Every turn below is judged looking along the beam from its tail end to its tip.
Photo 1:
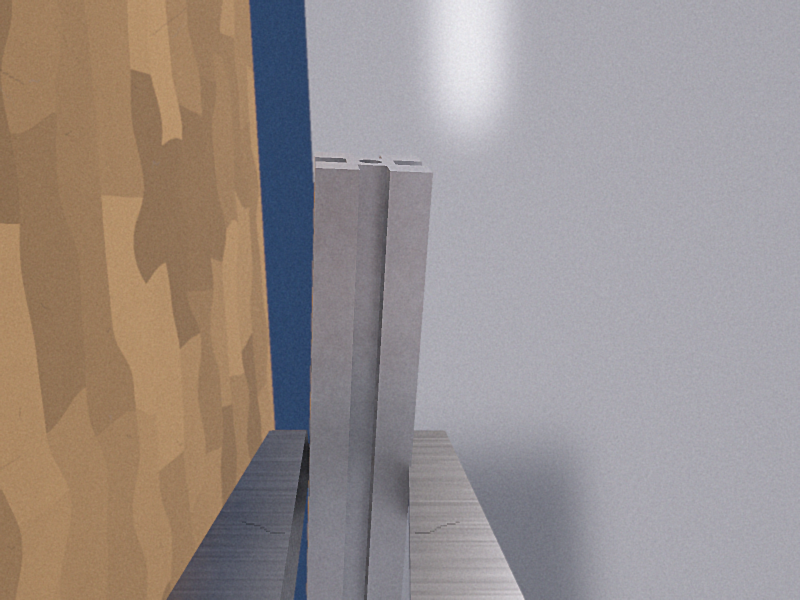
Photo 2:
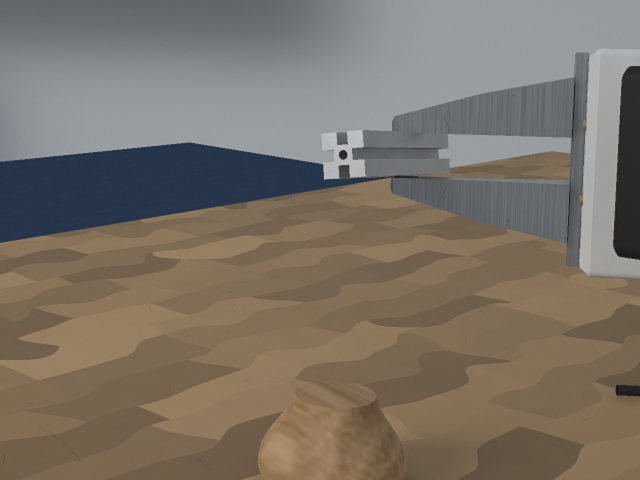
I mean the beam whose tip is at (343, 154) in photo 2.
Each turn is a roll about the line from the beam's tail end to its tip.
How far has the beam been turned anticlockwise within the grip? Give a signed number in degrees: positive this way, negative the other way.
-7

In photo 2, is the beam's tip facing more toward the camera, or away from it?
toward
